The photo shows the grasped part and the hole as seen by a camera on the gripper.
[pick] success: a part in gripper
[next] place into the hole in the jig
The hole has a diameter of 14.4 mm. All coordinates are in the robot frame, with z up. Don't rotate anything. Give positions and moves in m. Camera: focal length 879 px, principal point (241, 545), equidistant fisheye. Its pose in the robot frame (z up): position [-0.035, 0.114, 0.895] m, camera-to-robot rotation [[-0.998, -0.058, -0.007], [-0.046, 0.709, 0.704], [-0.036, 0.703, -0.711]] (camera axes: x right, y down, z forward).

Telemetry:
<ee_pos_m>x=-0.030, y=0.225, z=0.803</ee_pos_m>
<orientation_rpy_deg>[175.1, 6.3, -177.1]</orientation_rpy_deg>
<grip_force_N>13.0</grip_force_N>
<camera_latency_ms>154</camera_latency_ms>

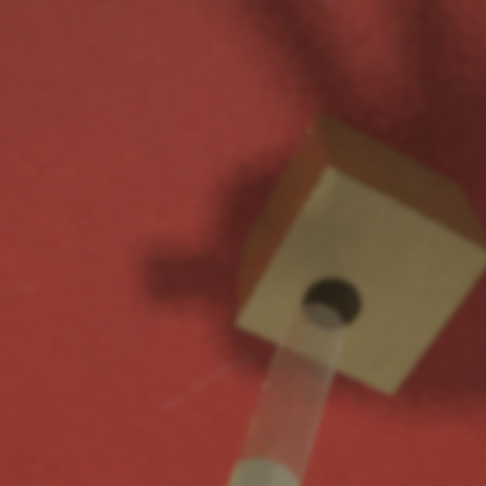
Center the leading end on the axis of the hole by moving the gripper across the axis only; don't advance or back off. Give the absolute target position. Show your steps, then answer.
Now at x=-0.030, y=0.225, z=0.803
Move by x=-0.004, y=0.004, z=0.000
x: -0.030 - 0.004 = -0.034
y: 0.225 + 0.004 = 0.229
z: 0.803 + 0.000 = 0.803
Answer: x=-0.034, y=0.229, z=0.803
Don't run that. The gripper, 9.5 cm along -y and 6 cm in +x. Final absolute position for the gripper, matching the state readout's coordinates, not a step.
x=0.030, y=0.130, z=0.803
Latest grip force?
13.0 N
